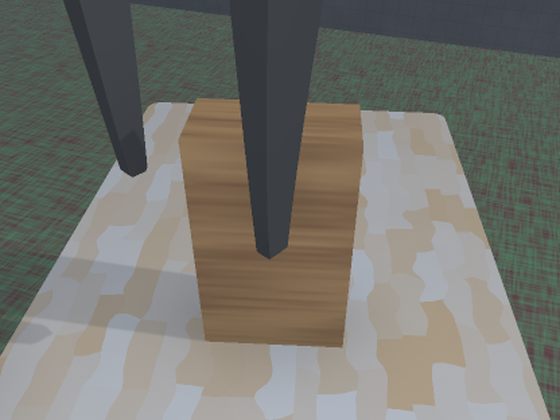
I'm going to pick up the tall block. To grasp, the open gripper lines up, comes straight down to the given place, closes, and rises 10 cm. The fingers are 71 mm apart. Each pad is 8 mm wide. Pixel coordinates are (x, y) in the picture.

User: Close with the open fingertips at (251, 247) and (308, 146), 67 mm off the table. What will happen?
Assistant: It's held firmly, and lifts cleanly.
